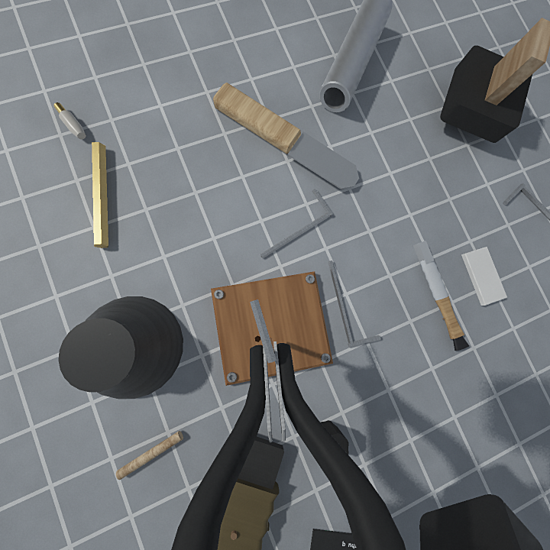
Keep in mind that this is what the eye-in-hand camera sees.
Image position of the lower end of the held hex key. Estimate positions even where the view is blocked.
(269, 339)
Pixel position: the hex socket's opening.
(257, 338)
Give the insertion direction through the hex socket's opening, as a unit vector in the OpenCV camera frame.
[-0.08, 0.12, 0.99]
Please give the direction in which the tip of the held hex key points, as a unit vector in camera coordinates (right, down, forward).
[-0.03, 0.11, 0.99]
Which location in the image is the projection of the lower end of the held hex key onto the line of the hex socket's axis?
(258, 340)
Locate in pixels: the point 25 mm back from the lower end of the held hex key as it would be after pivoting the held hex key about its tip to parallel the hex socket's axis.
(272, 343)
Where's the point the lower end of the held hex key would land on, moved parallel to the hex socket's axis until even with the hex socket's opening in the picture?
(268, 337)
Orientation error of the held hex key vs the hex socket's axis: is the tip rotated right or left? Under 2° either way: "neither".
right
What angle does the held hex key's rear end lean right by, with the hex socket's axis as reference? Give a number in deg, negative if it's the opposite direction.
-3
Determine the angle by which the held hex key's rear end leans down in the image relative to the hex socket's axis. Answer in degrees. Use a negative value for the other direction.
+1
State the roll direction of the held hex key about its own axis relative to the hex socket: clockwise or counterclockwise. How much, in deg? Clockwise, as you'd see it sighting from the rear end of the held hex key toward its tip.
Hard to tell from this view: somewhere between 11° clockwise and 31° counterclockwise. I'd look again from closer, or from another side.
